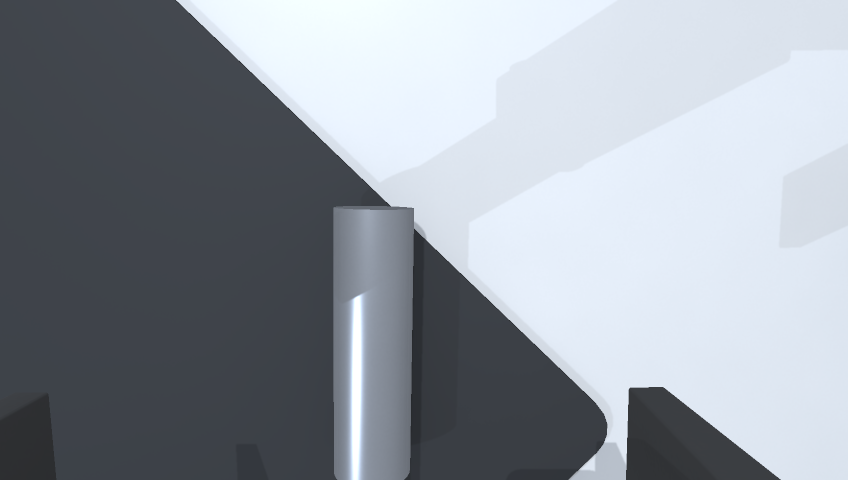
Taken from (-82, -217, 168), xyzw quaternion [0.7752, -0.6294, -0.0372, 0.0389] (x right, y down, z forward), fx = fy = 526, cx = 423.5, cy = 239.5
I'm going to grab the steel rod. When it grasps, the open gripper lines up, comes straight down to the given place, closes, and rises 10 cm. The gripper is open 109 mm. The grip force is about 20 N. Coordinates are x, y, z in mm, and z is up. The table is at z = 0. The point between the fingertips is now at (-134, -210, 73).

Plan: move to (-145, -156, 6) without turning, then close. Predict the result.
A finger hits the steel rod on the way in.
